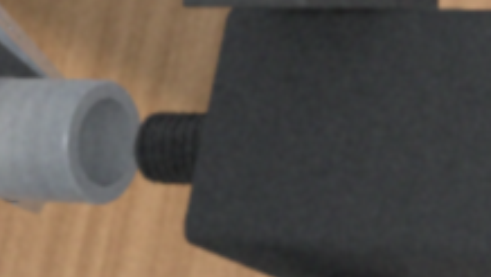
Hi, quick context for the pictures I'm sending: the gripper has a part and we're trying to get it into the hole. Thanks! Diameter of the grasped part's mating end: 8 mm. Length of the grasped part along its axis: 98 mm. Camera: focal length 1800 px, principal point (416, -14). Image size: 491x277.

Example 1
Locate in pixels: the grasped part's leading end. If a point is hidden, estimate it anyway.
(155, 147)

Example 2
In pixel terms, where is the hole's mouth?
(106, 142)

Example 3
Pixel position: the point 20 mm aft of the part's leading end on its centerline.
(310, 154)

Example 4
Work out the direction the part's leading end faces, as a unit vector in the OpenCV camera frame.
[-0.87, 0.01, 0.49]

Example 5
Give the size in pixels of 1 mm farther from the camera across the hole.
5.9

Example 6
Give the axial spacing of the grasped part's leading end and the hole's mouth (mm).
3.2

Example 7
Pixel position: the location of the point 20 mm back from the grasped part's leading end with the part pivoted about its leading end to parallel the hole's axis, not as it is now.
(311, 153)

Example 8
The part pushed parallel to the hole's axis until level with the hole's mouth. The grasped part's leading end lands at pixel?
(131, 146)

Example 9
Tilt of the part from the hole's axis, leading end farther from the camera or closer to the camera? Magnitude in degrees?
0°

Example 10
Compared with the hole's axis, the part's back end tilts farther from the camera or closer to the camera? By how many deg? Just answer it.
0°

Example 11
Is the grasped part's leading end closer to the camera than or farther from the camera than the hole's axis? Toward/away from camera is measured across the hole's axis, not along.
Farther

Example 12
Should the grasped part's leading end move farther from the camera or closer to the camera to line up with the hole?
Closer

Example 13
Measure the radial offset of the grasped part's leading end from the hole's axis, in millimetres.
4.4
